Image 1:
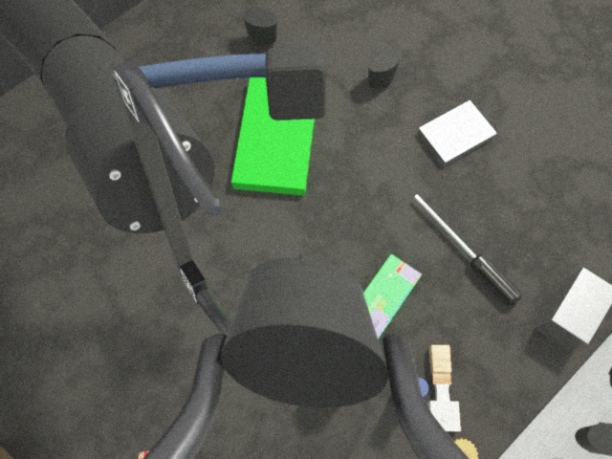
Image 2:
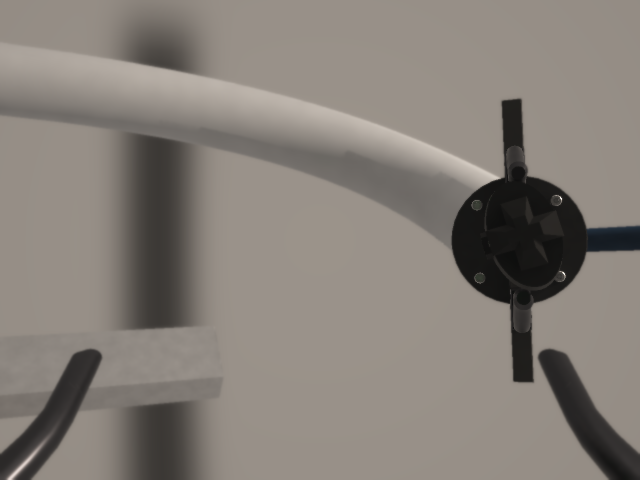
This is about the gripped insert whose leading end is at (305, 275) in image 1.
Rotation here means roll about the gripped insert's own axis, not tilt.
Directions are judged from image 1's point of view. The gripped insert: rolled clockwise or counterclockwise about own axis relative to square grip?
Clockwise
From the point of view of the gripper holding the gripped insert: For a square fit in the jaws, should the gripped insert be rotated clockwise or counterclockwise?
Counterclockwise
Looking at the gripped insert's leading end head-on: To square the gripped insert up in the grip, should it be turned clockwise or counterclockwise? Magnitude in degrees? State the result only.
Clockwise, 15°
